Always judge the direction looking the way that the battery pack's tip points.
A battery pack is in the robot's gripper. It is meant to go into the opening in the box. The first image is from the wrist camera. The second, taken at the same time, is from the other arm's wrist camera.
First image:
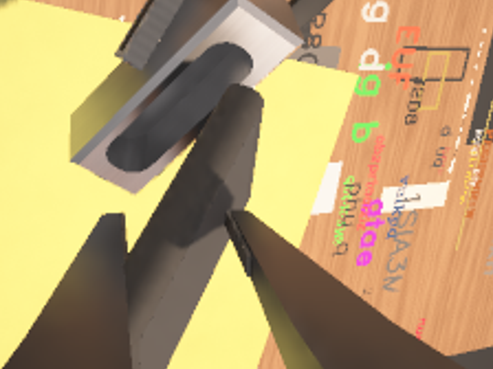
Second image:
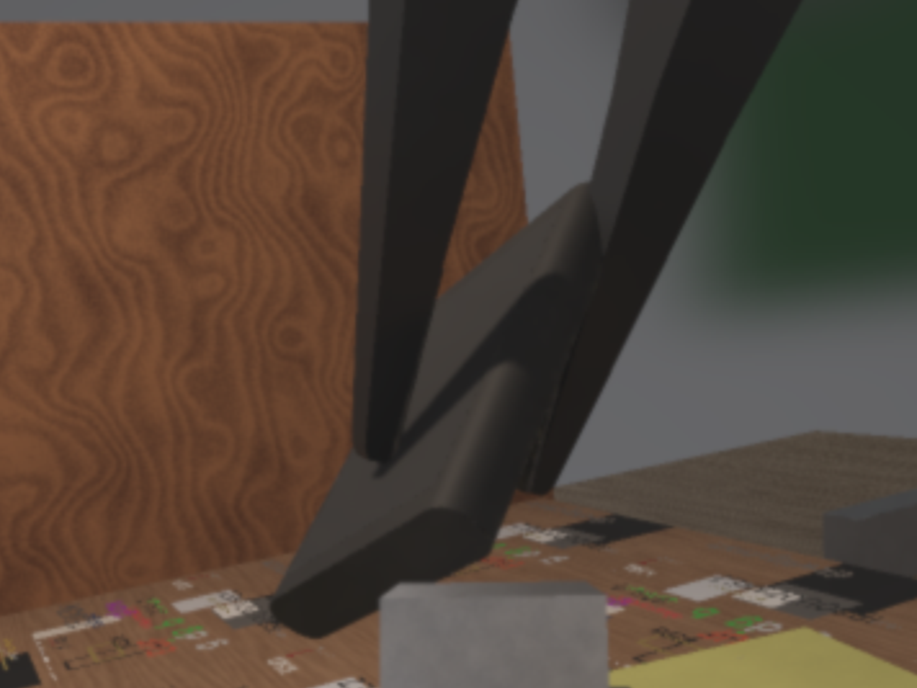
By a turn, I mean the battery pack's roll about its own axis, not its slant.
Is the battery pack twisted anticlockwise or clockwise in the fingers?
anticlockwise
